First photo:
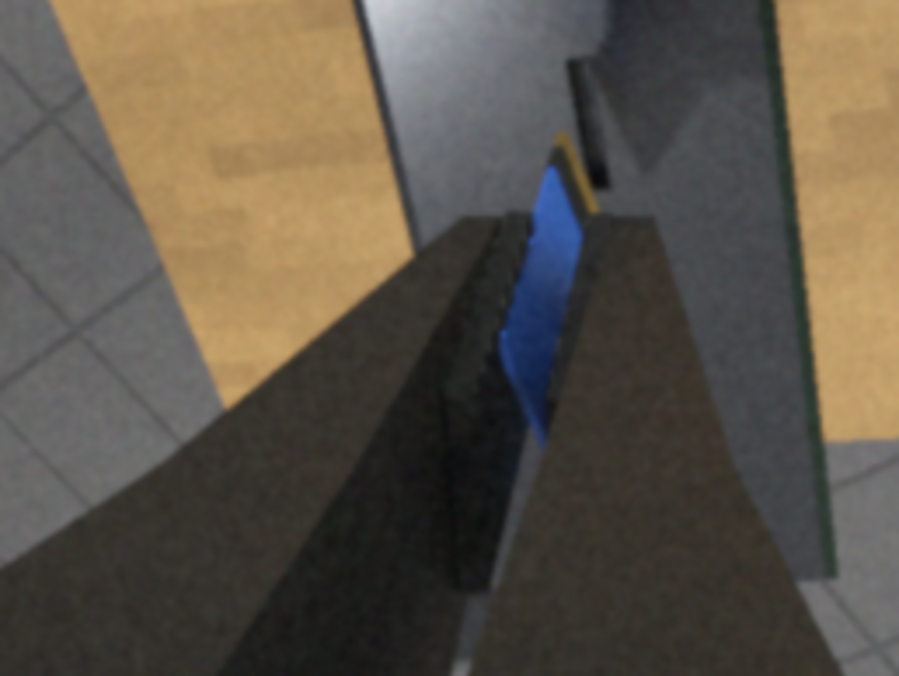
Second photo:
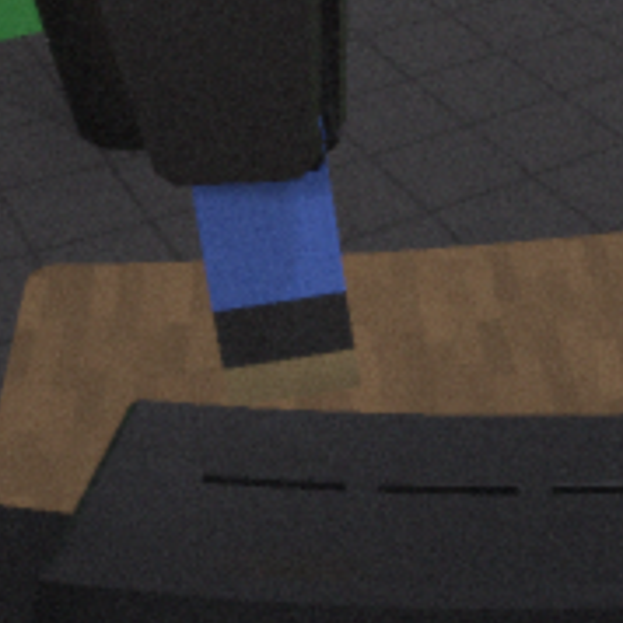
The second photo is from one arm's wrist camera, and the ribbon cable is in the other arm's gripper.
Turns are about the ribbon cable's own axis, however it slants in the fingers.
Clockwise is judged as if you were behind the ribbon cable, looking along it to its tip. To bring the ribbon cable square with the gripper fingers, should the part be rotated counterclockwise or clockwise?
clockwise
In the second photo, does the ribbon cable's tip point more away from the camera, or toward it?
away
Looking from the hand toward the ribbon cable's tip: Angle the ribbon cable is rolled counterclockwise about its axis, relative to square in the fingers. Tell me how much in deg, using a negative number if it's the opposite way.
19
